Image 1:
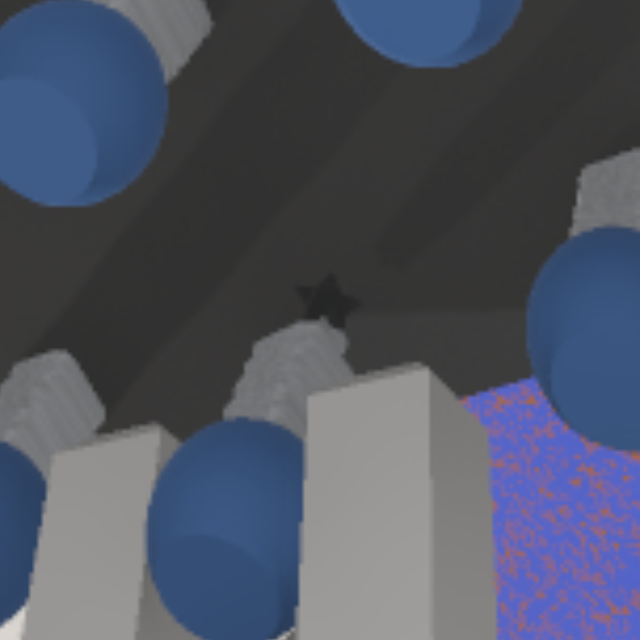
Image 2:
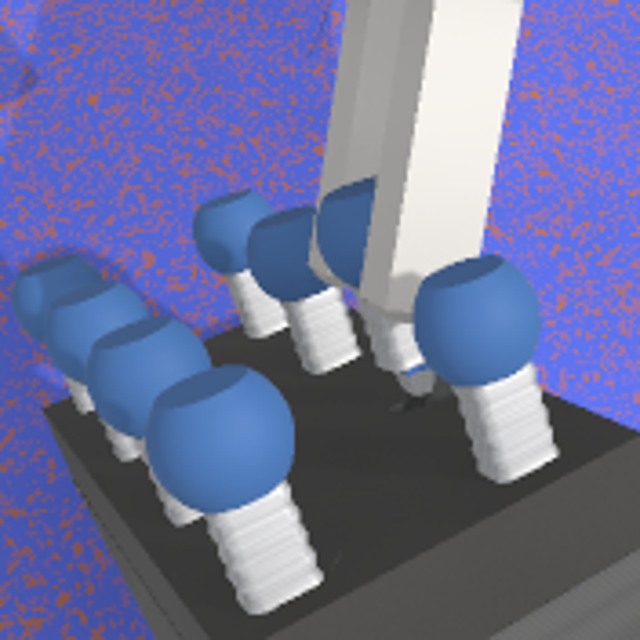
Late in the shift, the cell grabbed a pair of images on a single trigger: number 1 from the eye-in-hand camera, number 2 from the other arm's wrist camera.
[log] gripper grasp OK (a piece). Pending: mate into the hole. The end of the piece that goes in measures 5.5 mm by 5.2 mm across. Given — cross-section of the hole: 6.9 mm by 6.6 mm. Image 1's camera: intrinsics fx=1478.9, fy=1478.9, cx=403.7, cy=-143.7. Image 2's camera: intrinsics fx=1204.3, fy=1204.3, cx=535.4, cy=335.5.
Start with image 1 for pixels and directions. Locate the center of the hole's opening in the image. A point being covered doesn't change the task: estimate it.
(327, 304)

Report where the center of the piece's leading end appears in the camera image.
(323, 333)

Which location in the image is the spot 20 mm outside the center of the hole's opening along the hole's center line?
(265, 451)

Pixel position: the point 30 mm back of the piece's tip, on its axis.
(221, 582)

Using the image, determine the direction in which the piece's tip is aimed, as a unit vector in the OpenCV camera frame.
[0.20, -0.30, 0.93]

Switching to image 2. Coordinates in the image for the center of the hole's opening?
(411, 403)

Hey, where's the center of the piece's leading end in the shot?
(422, 390)

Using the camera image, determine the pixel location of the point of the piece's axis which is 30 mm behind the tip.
(360, 194)

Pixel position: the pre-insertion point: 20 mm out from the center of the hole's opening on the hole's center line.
(370, 276)

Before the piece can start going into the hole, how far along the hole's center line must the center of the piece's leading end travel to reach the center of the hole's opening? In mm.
1 mm

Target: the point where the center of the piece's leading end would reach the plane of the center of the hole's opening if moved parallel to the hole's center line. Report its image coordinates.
(425, 399)

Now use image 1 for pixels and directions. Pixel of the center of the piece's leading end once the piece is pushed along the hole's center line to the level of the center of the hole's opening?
(327, 323)

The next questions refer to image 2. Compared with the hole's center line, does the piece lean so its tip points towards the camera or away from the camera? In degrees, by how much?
0 deg

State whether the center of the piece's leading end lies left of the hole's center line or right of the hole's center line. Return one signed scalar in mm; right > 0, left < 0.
2

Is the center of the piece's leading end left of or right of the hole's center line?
Right

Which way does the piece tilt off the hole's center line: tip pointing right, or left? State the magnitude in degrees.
0 deg

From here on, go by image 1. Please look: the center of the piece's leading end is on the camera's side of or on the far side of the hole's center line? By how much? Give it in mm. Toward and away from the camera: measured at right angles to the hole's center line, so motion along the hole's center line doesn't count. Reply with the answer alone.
Far side, 2 mm

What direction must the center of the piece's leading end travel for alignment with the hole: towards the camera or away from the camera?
Towards
